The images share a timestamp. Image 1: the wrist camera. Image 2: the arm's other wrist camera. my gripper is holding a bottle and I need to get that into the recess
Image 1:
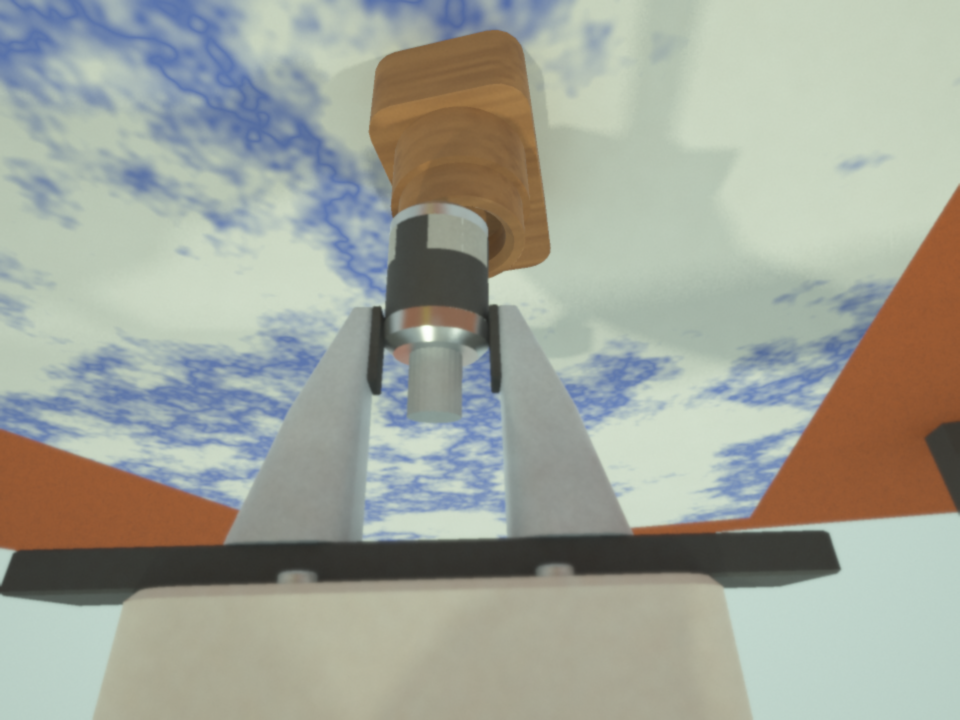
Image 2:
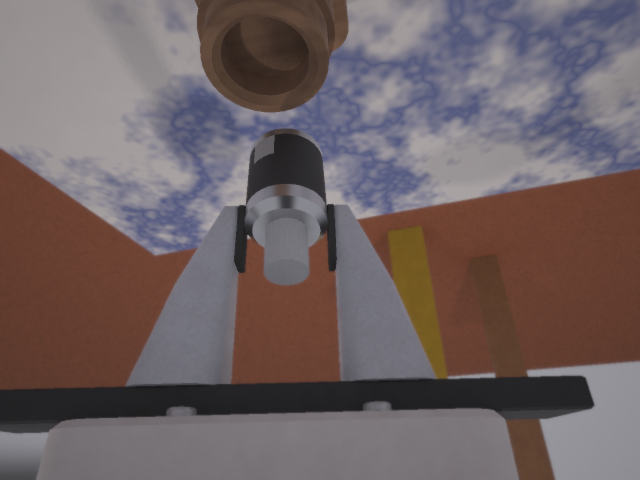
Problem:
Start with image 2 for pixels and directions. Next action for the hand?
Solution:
Tilt the bottle's rear end 10° to the far side, pivoting on its leading end. Move the bottle 6 mm left and 20 mm to the near side. Then guide it straight in.
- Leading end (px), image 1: x=439, y=223
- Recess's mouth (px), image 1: x=461, y=244
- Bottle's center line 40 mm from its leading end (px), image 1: x=434, y=410
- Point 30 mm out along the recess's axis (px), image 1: x=462, y=346
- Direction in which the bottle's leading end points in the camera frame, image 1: [0.00, -0.95, 0.32]
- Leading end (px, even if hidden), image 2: x=286, y=154
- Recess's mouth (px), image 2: x=265, y=64
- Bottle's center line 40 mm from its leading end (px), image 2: x=286, y=267
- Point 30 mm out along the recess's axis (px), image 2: x=260, y=155
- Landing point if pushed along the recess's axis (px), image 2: x=287, y=123
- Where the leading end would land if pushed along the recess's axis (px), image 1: x=440, y=183
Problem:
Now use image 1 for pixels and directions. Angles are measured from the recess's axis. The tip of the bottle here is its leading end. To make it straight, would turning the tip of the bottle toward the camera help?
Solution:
No
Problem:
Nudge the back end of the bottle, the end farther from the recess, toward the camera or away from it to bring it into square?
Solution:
Toward the camera
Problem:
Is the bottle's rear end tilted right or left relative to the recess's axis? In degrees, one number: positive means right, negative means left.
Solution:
-1
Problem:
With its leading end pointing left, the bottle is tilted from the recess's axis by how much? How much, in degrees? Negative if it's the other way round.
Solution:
-1
